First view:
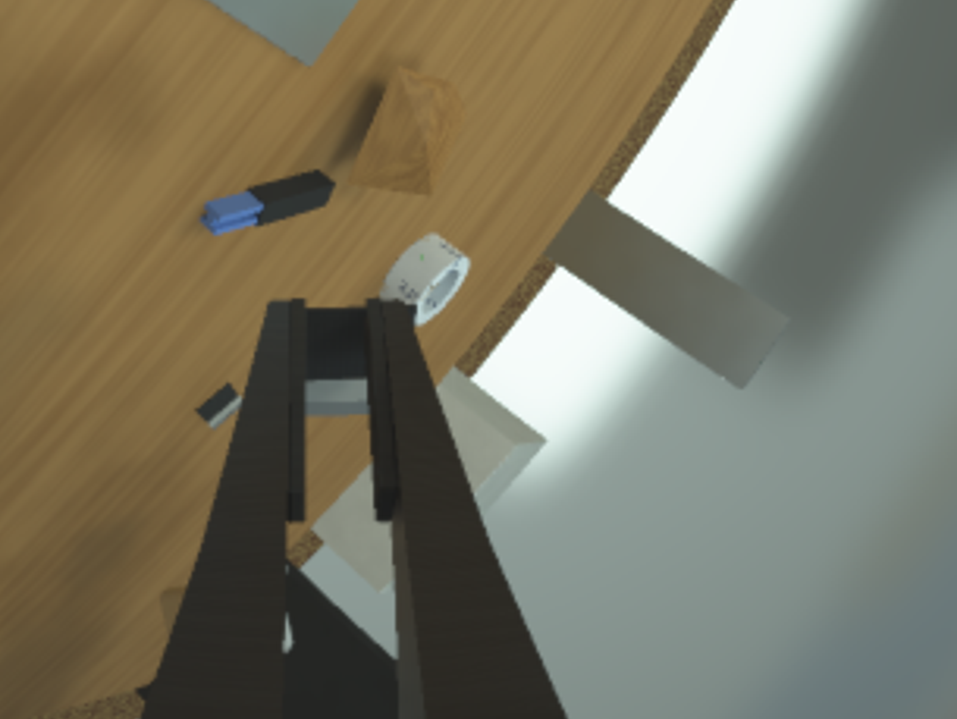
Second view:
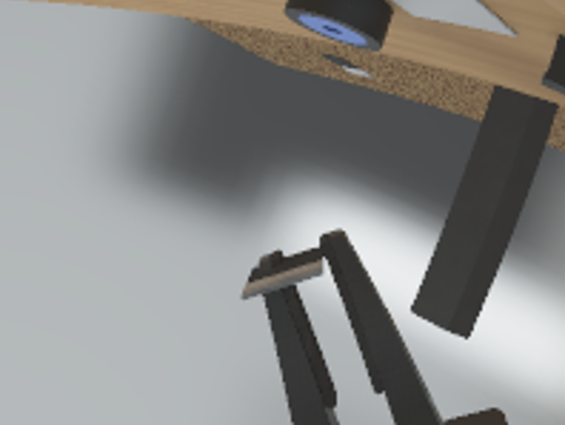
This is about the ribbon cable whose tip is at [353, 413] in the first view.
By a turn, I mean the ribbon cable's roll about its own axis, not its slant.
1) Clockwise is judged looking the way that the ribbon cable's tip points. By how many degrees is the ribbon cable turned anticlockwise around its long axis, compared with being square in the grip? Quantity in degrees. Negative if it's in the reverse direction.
1.7
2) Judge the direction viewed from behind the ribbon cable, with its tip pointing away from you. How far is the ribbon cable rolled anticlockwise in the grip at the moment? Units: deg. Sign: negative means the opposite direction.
1.7
